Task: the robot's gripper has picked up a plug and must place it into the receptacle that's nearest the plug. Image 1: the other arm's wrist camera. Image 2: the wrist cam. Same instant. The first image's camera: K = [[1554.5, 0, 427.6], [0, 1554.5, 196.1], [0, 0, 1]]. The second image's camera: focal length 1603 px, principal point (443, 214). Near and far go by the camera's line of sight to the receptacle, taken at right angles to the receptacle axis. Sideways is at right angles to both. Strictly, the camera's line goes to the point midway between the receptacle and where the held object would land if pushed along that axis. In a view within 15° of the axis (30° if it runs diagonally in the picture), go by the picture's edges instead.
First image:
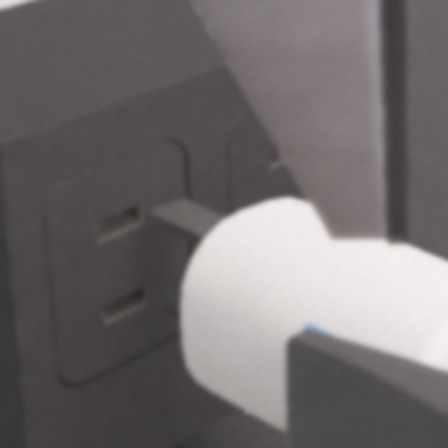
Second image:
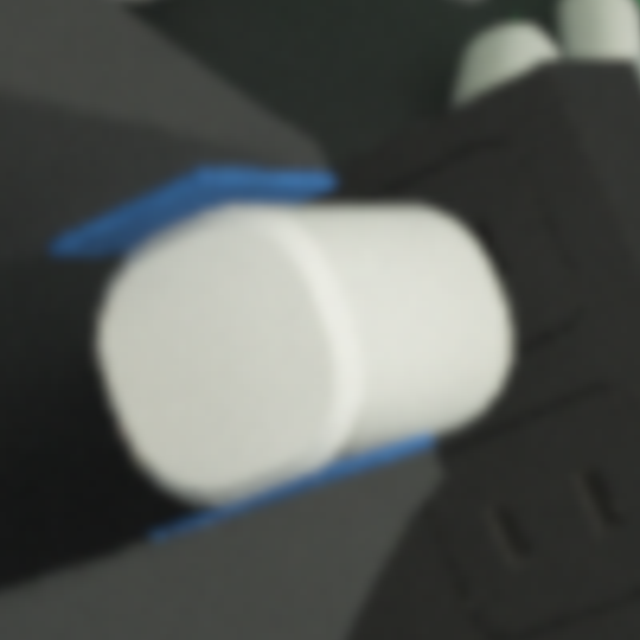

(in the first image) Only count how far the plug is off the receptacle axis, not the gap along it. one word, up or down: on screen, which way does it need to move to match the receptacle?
down

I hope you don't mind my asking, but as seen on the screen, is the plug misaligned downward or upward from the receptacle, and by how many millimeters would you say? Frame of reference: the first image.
Upward, 4.1 mm

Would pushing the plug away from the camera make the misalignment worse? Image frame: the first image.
Yes

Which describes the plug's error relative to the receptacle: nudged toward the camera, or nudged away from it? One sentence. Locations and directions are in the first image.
It's nudged away from the camera.

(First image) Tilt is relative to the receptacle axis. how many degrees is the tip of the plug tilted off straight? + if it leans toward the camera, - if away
-5°

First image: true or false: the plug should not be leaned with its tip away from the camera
true
